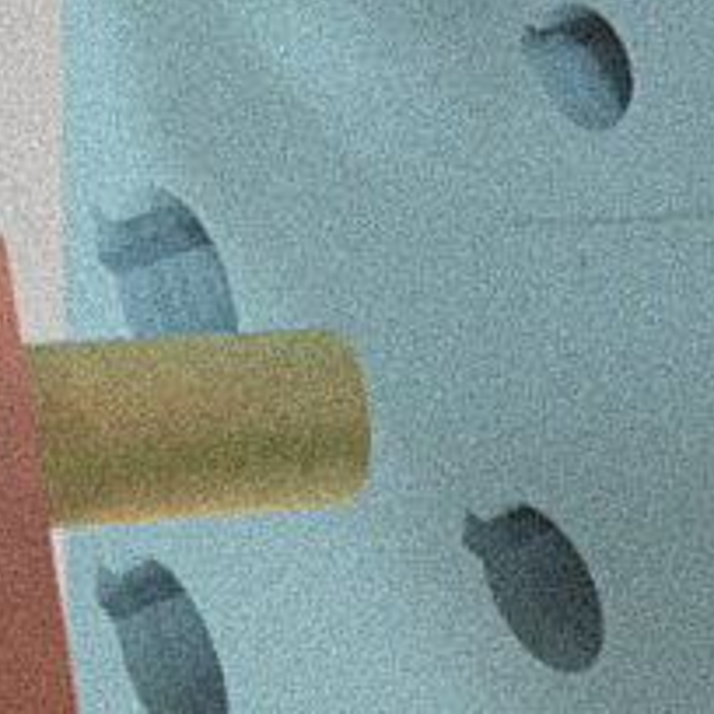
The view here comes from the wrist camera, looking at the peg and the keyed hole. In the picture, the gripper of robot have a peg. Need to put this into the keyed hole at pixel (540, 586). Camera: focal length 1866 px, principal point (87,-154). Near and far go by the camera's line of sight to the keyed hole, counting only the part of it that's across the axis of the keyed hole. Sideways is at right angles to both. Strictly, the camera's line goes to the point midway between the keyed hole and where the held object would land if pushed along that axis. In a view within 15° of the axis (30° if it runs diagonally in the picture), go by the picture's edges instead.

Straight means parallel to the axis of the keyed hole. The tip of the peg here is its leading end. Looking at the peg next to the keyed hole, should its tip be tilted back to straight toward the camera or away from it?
Its tip should be tilted back away from the camera.

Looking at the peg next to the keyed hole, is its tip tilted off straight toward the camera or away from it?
Its tip is tilted off toward the camera.

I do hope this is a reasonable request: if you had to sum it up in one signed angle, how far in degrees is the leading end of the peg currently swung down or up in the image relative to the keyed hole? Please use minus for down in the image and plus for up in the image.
-16°

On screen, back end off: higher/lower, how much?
Higher, 16°

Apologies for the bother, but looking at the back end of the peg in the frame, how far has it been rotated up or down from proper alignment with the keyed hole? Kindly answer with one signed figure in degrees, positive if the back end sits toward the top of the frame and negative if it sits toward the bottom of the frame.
+16°

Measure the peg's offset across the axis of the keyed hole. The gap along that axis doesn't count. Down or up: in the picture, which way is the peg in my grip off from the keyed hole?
up

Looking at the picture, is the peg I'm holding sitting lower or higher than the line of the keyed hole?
higher

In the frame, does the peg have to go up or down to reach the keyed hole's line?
It has to go down in the frame.
